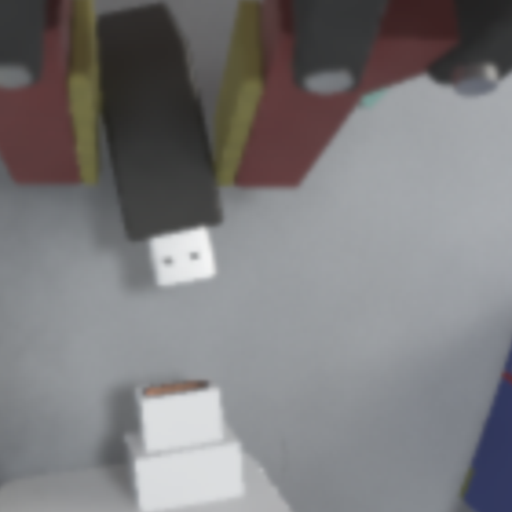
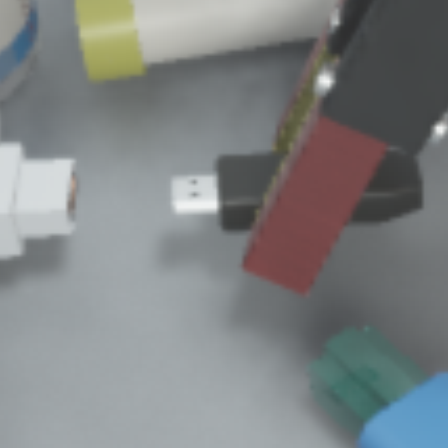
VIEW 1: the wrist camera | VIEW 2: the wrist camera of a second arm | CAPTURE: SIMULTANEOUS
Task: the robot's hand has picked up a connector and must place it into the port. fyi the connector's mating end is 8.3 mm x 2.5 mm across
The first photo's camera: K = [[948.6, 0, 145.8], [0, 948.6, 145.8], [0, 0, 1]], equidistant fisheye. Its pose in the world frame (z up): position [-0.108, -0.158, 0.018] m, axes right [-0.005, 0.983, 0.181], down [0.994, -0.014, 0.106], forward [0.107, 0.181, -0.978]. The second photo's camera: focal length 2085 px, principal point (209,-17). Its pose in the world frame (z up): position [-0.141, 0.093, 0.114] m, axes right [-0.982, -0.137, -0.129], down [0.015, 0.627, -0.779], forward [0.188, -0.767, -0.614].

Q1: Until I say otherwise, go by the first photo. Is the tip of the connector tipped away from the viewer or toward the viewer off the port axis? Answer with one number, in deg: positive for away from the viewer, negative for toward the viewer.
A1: -4
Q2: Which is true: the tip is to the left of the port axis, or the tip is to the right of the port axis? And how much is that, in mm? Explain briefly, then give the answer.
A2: Tip at (185,280), port at (176,388)
Gap along the axis ≈ 15.9 mm
Pushed straight in, it lands at (194,387)
Its miss has a component of 18.3 px to the right
Scale that way ≈ 7.06 px/mm
Offset = 18.3 / 7.06 = 2.6 mm
Answer: 2.6 mm right
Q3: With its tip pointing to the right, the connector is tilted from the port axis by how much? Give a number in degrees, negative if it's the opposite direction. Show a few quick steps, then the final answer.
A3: Tip at (185,280)
30 mm back along its center line: (142,65)
If it were straight, that would be at (167,61)
The difference has a component of 24.8 px to the left
At about 7.47 px/mm, that's 24.8 / 7.47 = 3.3 mm
Its rear end leans asin(3.3 / 30) = 6° that way, so its tip points to the right
Answer: 6
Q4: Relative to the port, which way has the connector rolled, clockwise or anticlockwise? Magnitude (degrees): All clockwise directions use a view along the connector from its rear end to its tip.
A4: 10° clockwise
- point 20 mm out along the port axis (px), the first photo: (164,252)
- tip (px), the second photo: (172,196)
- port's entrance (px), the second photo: (72,196)
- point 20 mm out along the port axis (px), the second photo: (200,187)
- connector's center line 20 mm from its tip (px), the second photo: (303,188)
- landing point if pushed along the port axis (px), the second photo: (69,203)
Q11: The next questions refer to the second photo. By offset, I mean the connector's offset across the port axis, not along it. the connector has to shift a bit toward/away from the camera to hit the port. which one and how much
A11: away, 2.4 mm
